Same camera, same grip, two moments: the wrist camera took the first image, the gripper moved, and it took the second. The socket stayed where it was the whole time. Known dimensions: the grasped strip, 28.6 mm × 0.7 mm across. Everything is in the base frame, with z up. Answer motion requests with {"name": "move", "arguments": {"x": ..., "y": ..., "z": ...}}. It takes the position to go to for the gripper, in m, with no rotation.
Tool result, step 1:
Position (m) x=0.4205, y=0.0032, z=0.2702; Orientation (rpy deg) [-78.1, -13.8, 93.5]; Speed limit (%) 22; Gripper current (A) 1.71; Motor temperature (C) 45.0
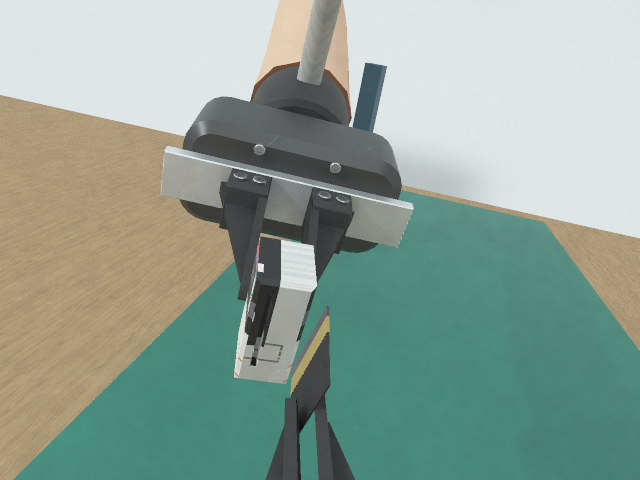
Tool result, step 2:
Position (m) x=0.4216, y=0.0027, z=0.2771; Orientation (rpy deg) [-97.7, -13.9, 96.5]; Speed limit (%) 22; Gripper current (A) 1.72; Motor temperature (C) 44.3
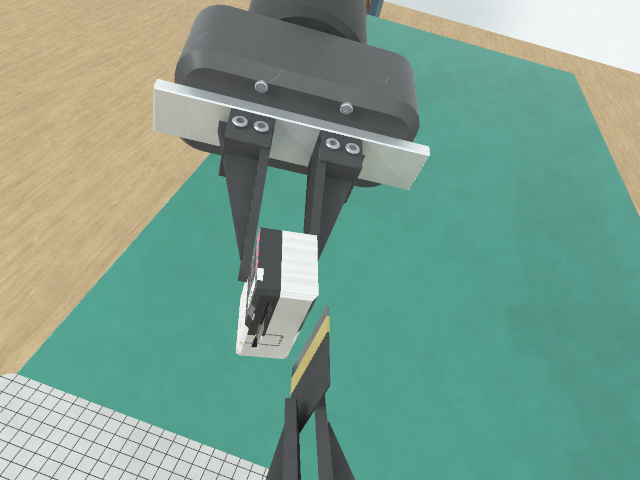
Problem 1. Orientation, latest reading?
[-97.7, -13.9, 96.5]
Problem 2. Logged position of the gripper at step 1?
x=0.4205, y=0.0032, z=0.2702
